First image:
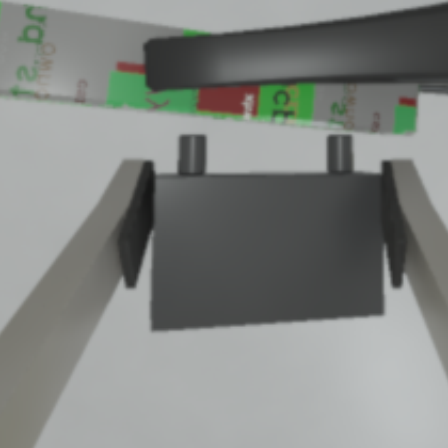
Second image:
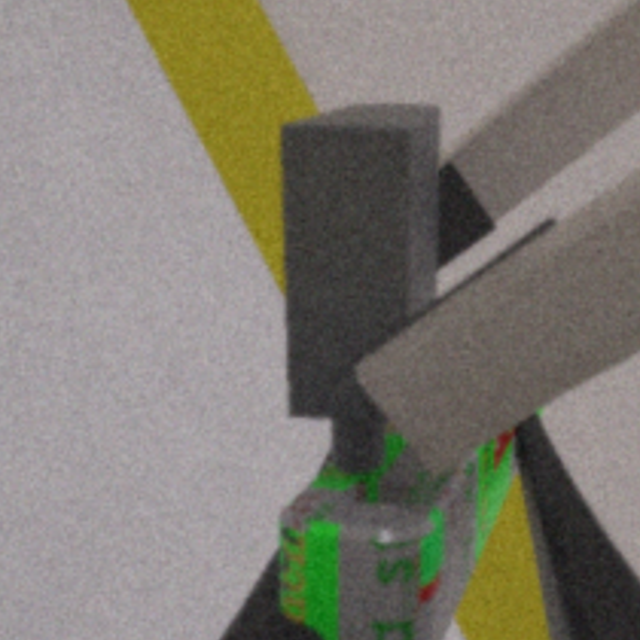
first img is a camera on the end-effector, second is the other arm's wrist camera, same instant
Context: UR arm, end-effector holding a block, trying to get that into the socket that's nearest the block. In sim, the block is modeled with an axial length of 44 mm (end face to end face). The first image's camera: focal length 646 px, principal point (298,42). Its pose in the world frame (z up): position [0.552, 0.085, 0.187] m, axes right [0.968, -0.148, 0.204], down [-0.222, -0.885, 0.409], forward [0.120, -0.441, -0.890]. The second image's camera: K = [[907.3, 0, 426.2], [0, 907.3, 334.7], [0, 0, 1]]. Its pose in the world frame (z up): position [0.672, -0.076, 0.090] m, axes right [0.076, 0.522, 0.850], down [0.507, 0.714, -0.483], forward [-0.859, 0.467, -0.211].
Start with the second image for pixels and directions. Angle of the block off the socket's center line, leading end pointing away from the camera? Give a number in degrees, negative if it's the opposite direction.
5
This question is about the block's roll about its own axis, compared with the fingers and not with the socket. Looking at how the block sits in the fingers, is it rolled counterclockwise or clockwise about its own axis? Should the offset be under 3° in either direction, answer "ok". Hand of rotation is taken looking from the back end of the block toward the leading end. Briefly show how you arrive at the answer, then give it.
Across its leading end, its midline runs from (354,410) to (399,412)
Square in the fingers, that would run from (354,412) to (399,410)
So it's rolled about 14° clockwise
Answer: Clockwise
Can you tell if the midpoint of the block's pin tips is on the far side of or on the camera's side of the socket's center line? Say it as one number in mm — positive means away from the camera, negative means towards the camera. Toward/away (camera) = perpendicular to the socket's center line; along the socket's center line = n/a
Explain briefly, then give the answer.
The second image: leading end at (376,411), socket at (416,444)
The first image: leading end at (268,134), socket at (301,126)
Let g be the gap along the axis, d the offset away from the second image's camera, and s the offset to the right in the second image
s ≈ -5.9 mm
In the second image it looks 4.8 mm out along the axis: 0.95 g + 0.32 d + 0.01 s = 4.8
In the first image it looks -8.1 mm across the axis (right is positive): -0.99 d + 0.14 s = -8.1
Solving: g = 2.6 mm, d = 7.3 mm
Answer: 7.3
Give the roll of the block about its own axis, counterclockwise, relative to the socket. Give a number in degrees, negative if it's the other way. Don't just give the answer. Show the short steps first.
Across its leading end, its midline runs from (354,410) to (399,412)
Matched to the socket, that would run from (355,409) to (398,414)
So it's rolled about 10° counterclockwise
Answer: 10
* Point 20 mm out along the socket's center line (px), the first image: (294,208)
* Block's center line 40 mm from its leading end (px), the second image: (377,142)
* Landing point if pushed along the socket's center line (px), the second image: (376,428)
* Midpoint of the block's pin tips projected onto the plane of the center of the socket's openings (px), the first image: (269,124)
